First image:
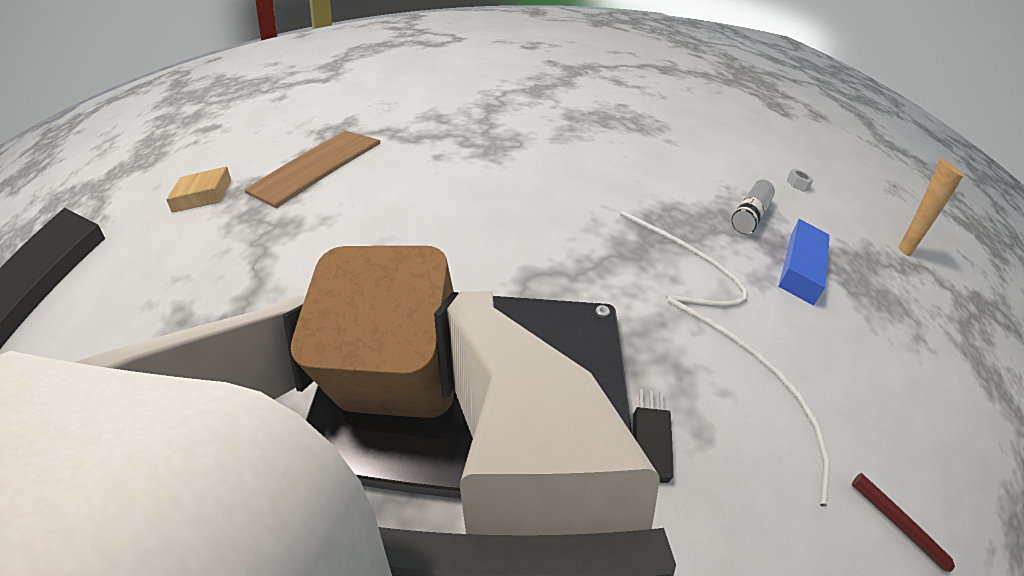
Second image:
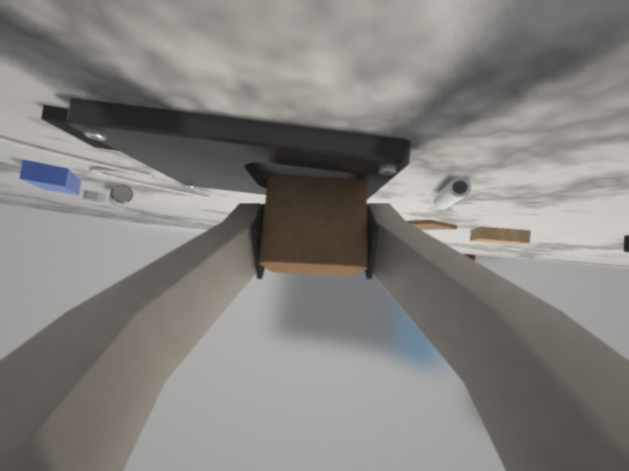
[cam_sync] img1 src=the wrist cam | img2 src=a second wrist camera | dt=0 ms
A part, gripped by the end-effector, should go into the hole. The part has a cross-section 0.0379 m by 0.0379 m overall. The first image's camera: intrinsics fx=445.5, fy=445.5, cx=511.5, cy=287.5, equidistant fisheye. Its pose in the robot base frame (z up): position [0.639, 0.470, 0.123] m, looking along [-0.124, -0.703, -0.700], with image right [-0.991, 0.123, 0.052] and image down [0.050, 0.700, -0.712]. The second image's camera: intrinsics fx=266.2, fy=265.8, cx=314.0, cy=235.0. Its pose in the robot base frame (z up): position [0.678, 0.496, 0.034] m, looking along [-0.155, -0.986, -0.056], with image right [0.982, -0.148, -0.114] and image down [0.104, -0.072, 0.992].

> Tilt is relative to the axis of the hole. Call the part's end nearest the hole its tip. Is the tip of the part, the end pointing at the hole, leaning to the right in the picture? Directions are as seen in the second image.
No

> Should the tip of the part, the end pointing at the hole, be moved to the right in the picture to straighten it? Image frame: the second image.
Yes

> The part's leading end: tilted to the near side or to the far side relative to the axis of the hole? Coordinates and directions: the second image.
Far side

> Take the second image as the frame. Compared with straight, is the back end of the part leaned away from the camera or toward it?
Toward the camera

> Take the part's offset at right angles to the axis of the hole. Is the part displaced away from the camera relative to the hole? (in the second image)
Yes

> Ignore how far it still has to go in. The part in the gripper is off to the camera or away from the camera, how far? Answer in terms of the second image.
Away from the camera, 1.8 mm.
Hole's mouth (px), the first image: (415, 372)
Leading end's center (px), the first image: (397, 357)
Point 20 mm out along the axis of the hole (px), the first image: (407, 332)
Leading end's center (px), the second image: (316, 196)
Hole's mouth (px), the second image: (304, 183)
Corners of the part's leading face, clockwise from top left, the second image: (264, 173), (370, 178), (353, 212), (277, 208)
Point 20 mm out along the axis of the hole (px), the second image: (298, 230)
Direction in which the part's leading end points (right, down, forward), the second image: [0.05, -0.97, 0.23]
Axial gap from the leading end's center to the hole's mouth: 4.4 mm
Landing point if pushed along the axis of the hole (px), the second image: (317, 186)
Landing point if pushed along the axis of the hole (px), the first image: (399, 366)

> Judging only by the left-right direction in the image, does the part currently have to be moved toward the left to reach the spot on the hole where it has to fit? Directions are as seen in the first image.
No

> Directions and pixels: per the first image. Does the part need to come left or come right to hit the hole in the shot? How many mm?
Right, 4.5 mm

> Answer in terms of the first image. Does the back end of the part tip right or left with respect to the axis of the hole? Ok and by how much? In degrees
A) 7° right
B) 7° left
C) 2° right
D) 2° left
B

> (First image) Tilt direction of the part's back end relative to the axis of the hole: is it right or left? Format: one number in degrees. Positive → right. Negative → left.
-7
